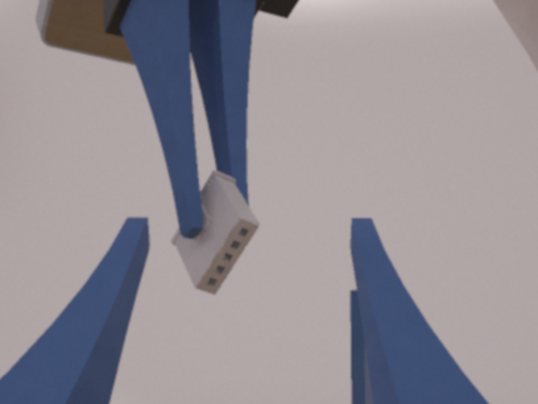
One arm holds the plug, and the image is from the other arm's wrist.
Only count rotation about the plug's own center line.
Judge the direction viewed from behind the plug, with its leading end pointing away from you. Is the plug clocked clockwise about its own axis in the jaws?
No
